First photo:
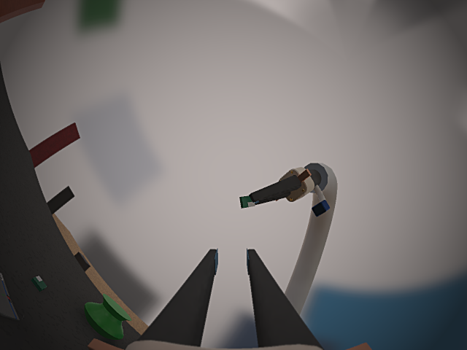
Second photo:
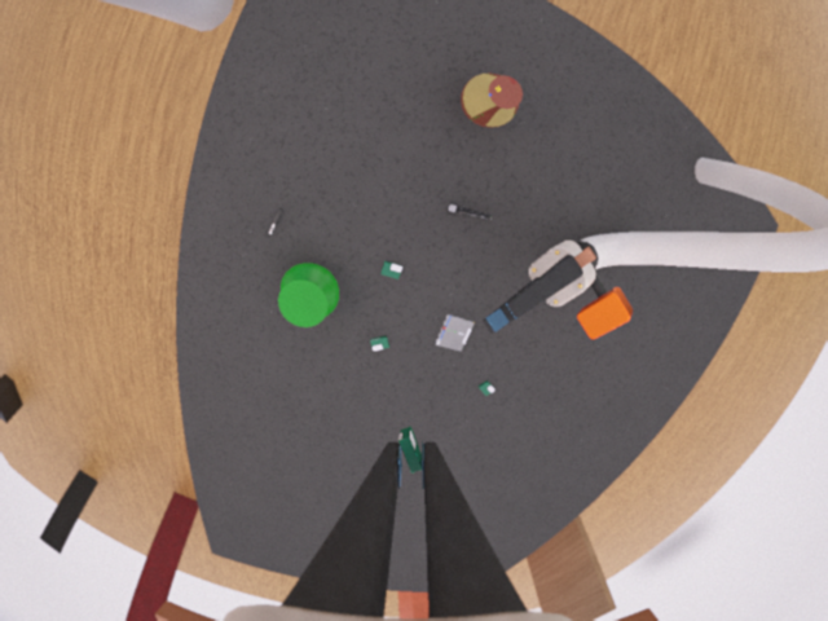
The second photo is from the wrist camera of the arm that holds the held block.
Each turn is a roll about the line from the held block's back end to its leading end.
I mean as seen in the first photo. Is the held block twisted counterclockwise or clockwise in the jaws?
clockwise
